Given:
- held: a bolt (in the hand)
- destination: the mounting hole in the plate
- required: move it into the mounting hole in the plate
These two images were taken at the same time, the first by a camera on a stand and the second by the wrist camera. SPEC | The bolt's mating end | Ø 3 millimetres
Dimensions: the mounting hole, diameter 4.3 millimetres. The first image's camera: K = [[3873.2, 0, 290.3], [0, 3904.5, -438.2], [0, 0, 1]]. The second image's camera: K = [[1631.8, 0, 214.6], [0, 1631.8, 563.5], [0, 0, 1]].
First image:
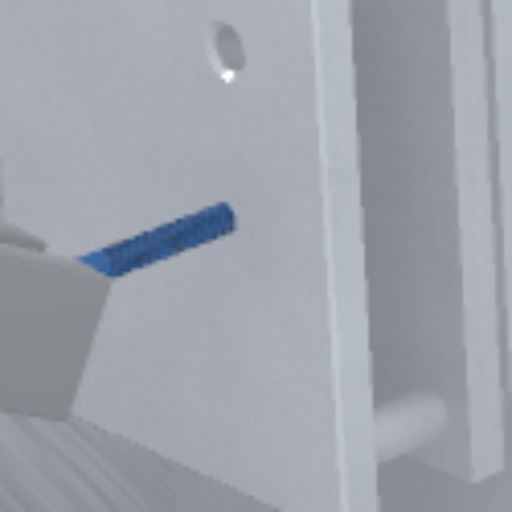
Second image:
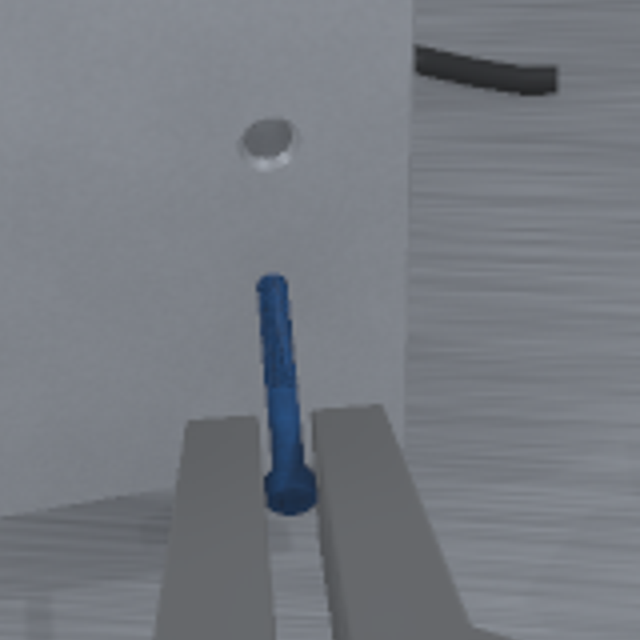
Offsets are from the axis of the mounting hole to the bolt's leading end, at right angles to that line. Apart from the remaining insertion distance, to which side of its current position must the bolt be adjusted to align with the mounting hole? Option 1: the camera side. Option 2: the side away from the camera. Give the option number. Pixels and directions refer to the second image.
1
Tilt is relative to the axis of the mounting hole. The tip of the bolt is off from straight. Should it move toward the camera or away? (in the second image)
away
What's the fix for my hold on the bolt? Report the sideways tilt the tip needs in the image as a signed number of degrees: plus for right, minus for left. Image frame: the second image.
-7°
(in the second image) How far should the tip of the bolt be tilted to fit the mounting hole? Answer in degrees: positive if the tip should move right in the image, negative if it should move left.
-7°
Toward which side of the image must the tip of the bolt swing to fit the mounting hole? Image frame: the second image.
Left
